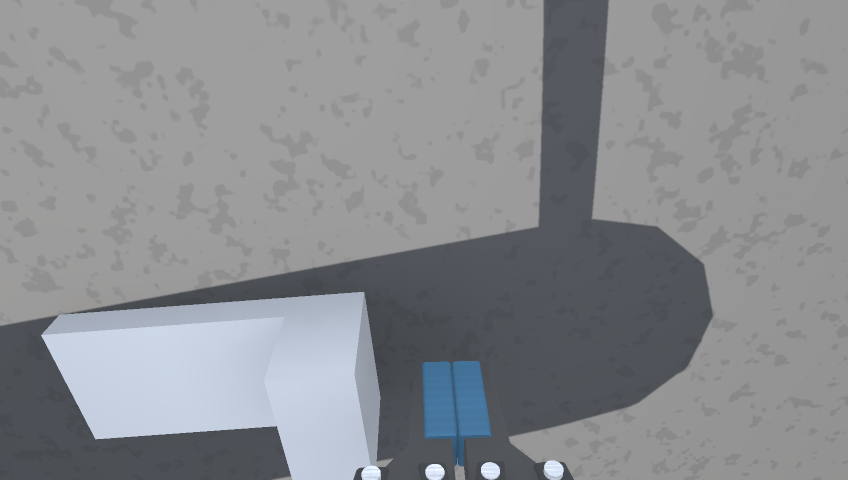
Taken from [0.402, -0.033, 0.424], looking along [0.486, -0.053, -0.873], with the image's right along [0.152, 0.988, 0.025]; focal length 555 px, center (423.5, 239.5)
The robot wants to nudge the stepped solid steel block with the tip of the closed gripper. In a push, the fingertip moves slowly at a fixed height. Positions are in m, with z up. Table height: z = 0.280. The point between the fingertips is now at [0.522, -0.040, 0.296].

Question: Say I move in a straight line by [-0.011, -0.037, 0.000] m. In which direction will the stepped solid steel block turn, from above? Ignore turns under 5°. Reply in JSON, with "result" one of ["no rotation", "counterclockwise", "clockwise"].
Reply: {"result": "counterclockwise"}

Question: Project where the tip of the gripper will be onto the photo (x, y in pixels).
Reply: [323, 365]

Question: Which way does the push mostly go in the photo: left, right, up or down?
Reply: left

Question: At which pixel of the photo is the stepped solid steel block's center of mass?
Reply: [263, 381]

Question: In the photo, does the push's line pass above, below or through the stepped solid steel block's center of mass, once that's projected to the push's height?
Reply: Above it

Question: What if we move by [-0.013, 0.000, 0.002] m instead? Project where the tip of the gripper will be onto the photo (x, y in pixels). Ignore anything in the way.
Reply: [445, 347]

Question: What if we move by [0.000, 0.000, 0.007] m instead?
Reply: [452, 393]

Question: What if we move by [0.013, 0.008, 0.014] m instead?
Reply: [486, 438]
